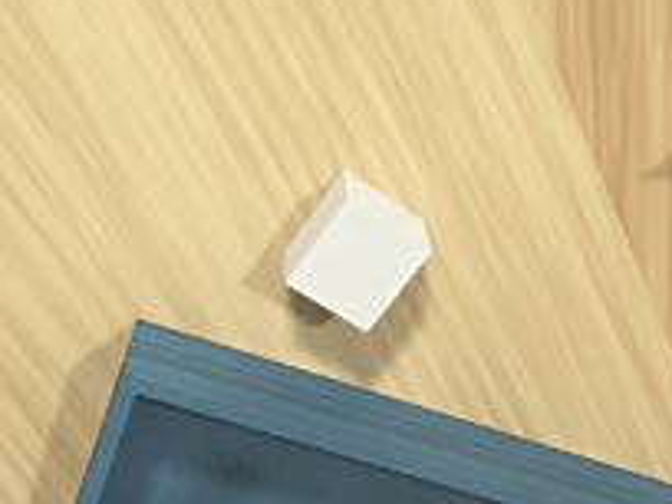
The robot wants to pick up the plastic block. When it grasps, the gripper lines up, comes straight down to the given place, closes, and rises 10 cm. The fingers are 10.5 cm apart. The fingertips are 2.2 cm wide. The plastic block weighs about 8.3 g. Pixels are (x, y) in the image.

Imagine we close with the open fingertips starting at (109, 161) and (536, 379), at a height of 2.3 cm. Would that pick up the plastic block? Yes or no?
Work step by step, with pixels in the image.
Way in: clear.
Between the pads: nothing. They close 0.5 cm short of it.
Answer: No
